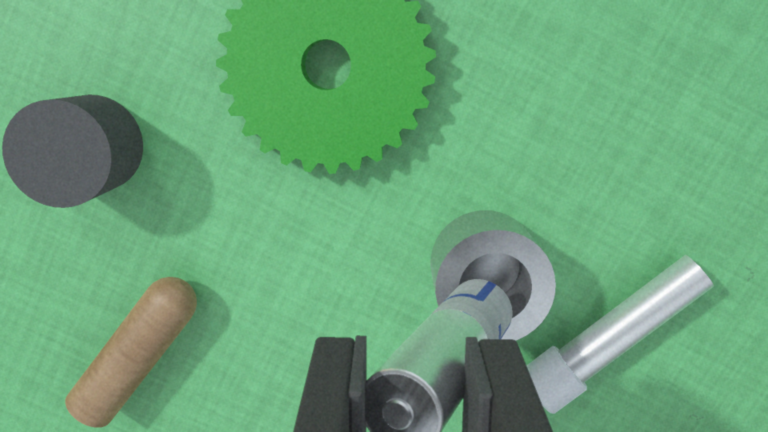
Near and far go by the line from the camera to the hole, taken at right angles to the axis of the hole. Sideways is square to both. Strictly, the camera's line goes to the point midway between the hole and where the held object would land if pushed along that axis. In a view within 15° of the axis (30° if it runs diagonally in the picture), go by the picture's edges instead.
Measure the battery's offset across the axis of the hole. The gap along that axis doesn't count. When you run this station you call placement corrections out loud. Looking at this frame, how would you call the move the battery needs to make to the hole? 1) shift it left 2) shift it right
2
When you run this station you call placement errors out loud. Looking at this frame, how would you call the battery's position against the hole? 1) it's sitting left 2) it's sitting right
1
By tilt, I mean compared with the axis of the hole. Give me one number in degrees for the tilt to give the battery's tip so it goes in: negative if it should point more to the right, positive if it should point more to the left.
+20°
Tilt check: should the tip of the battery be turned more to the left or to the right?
left
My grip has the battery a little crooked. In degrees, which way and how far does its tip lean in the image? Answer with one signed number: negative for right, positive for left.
-20°
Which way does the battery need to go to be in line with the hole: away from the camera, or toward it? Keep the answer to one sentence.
It needs to go toward the camera.
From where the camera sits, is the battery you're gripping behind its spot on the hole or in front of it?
Behind
